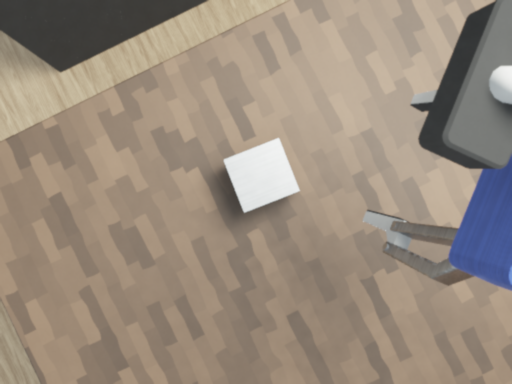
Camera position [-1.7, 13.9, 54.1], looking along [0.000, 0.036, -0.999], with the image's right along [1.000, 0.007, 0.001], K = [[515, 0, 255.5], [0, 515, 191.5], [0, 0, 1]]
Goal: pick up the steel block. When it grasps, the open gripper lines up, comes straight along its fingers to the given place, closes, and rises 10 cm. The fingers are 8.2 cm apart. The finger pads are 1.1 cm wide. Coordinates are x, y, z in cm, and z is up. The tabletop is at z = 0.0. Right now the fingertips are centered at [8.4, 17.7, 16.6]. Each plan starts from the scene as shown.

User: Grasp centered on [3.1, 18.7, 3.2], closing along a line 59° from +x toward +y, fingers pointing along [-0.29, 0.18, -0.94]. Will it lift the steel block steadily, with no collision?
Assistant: No

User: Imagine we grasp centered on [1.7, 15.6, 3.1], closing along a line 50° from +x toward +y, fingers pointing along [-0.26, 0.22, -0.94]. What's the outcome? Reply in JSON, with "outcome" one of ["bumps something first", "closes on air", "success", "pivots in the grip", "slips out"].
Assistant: {"outcome": "slips out"}

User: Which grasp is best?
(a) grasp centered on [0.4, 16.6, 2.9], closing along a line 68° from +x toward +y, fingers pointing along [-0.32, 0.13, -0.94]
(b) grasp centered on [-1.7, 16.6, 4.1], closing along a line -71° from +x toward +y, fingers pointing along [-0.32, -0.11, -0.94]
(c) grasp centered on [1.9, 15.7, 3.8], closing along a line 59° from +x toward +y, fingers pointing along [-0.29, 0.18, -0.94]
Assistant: (b)

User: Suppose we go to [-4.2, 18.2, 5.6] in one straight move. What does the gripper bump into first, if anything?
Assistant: Nothing

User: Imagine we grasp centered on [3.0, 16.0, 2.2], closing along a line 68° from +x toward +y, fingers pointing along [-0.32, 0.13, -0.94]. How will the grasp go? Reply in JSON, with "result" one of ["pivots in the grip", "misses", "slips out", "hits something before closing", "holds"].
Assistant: {"result": "slips out"}

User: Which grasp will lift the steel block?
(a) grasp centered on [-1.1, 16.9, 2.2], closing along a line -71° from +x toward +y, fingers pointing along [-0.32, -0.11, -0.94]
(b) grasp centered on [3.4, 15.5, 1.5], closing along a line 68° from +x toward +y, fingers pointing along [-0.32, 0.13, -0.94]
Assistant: (a)
